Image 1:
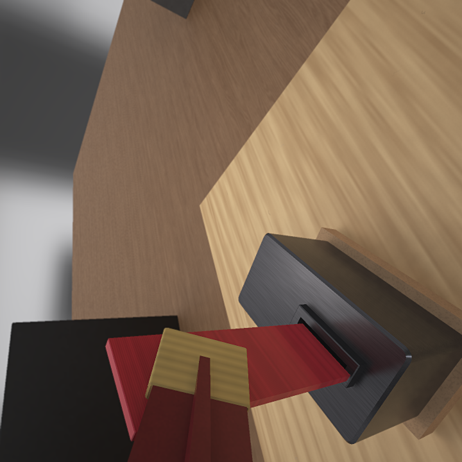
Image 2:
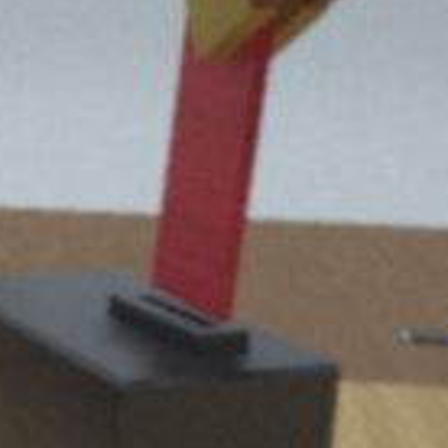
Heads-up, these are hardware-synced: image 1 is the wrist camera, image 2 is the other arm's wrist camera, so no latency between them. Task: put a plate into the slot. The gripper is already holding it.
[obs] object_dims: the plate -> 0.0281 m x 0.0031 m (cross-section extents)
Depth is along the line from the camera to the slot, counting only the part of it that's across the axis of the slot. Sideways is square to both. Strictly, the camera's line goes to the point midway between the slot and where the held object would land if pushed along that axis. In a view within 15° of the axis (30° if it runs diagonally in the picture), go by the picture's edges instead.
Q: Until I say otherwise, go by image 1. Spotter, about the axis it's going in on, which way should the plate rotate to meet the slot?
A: Counterclockwise
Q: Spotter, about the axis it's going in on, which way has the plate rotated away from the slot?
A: Clockwise
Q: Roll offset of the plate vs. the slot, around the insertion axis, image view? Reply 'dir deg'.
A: cw 2
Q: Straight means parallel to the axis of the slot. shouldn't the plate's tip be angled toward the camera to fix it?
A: yes
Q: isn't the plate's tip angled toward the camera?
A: no
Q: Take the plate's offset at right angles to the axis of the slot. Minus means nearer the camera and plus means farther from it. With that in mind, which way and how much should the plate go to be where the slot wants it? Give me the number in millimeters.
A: +3 mm
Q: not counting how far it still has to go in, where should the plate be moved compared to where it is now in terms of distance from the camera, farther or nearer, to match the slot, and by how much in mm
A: farther, 3 mm
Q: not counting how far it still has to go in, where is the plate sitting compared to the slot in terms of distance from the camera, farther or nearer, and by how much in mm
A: nearer, 3 mm
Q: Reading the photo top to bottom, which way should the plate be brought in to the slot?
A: Toward the top
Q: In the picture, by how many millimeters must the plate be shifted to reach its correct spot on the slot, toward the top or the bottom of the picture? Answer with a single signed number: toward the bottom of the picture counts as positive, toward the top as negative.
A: -3 mm
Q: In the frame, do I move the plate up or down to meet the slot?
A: up
